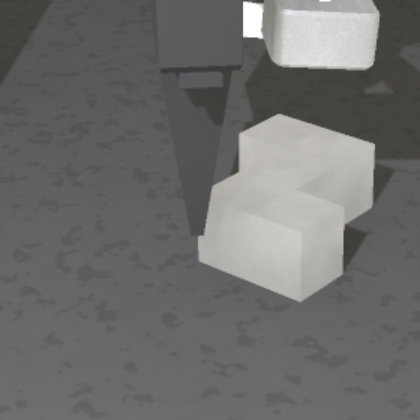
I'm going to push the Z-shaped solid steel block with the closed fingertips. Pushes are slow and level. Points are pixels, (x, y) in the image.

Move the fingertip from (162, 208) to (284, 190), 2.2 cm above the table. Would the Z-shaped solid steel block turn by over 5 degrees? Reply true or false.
true
